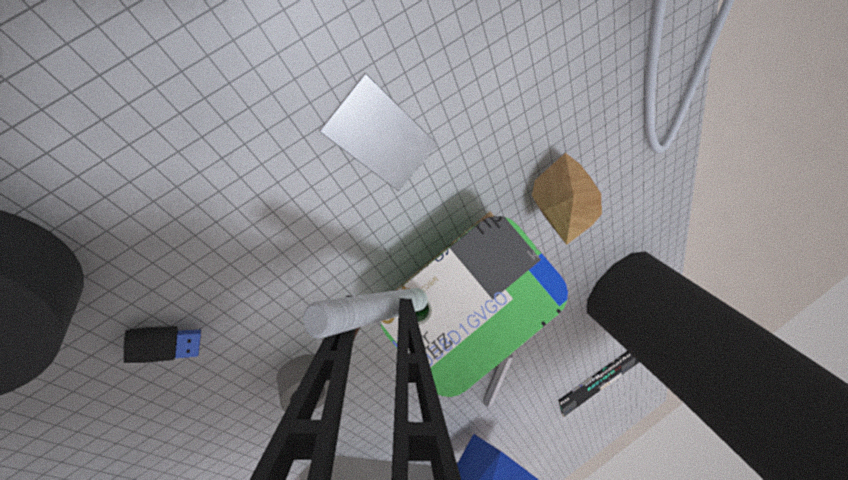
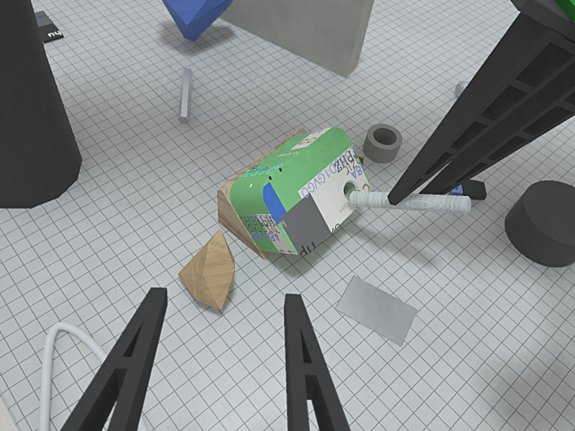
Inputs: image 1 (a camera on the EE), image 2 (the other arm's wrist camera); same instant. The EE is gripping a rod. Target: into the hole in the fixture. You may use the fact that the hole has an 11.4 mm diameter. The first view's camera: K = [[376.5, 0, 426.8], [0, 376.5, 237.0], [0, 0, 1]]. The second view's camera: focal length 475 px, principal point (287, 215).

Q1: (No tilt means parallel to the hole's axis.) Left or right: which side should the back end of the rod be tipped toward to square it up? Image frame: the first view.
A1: Right
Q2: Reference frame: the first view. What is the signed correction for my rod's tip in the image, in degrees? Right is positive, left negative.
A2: -18.8°
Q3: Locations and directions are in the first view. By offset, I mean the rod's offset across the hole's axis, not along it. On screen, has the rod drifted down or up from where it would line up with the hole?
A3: Up
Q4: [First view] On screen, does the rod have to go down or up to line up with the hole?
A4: Down
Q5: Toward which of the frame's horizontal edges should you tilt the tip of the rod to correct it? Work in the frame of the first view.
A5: Toward the top edge
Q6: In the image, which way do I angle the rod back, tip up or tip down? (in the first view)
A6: Tip up
